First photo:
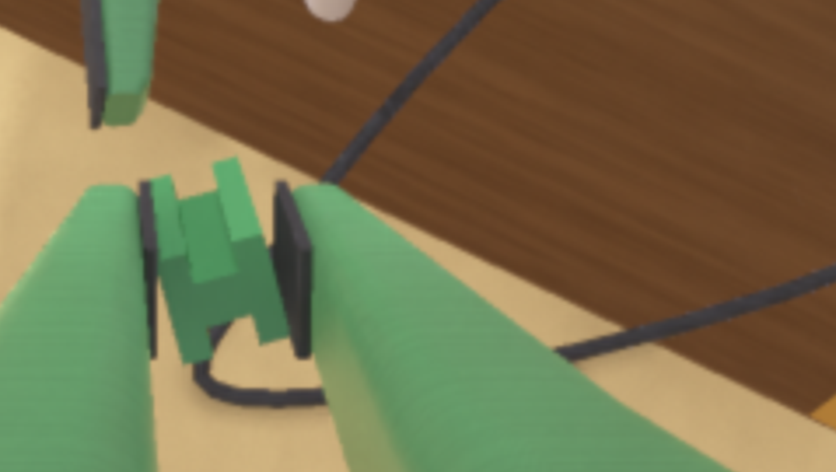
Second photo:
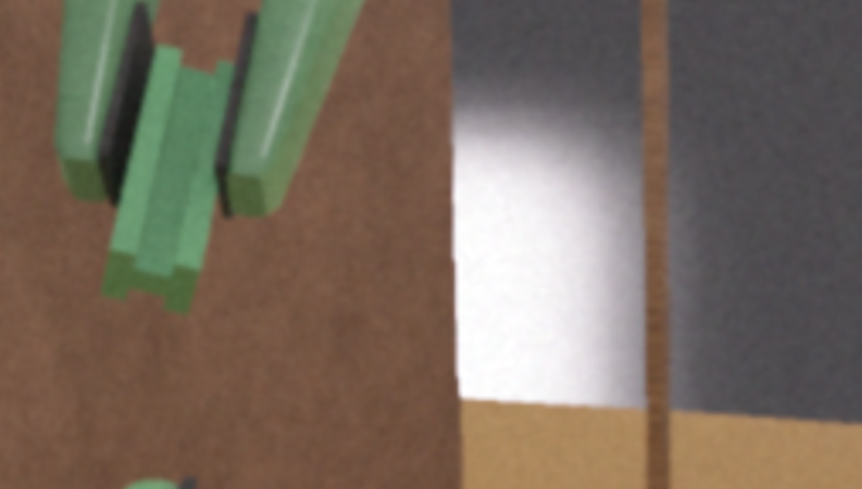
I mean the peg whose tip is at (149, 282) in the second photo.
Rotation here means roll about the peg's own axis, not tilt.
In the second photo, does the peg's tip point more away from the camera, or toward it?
toward
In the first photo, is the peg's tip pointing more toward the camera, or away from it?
away
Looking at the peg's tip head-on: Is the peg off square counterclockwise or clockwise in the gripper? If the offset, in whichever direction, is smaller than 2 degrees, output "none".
clockwise
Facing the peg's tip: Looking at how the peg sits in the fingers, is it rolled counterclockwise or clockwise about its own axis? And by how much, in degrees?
15 degrees clockwise
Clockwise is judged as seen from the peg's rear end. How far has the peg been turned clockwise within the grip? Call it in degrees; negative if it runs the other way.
-15
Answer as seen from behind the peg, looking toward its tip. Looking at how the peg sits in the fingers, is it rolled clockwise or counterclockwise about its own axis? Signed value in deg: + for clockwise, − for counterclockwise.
-15
